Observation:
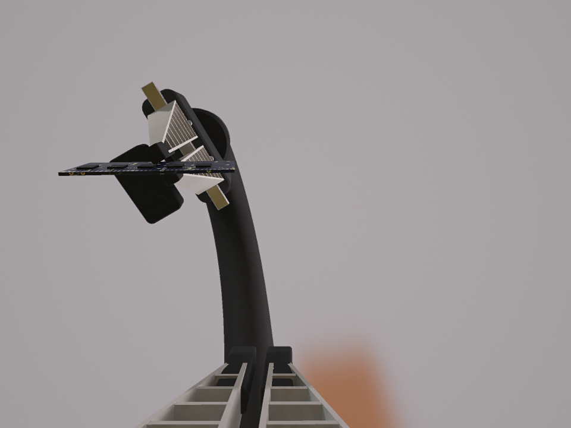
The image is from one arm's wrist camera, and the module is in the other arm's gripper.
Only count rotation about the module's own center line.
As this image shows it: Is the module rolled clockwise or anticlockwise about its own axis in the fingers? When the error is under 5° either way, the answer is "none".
clockwise
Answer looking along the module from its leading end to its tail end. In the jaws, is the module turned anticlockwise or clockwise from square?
clockwise
